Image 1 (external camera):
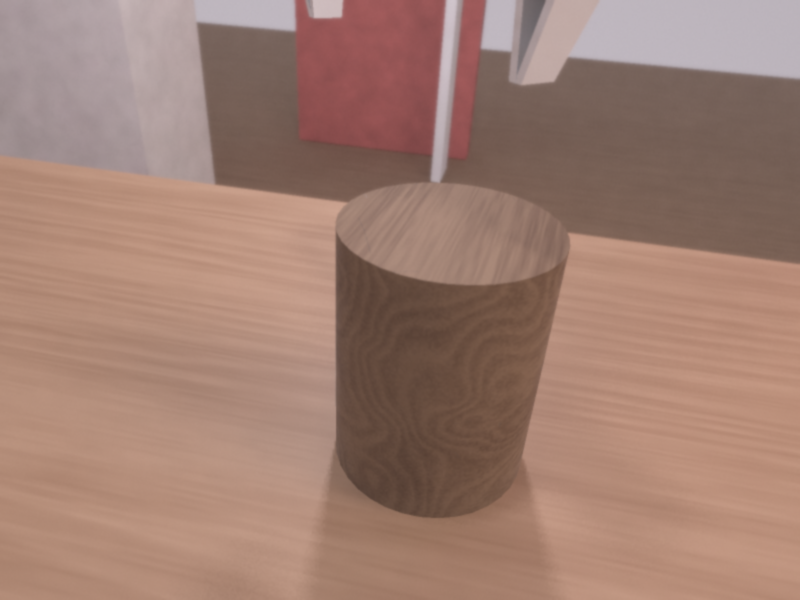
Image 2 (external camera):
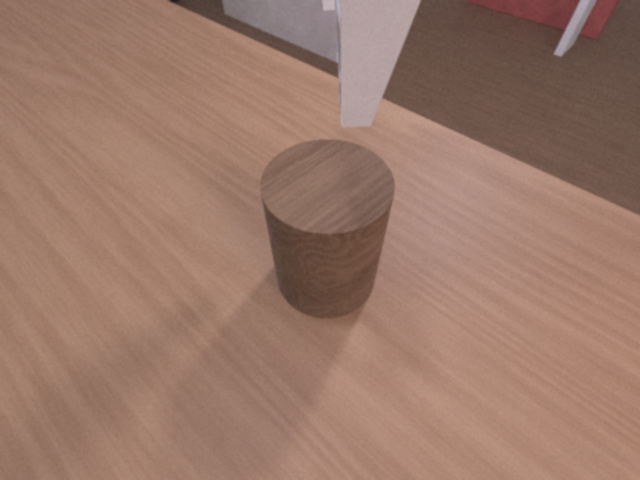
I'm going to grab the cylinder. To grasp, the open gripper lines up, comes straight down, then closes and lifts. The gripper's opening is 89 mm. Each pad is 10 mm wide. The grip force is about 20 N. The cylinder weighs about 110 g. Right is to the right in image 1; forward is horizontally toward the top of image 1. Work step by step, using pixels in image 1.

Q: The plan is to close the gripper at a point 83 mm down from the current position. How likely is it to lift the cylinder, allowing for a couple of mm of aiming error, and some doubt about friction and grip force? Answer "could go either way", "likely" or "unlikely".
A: Open fingertips: (329, 253) and (477, 384)
Their height above the table: 26 mm
Way in: a finger hits the cylinder at (496, 244).
Answer: unlikely
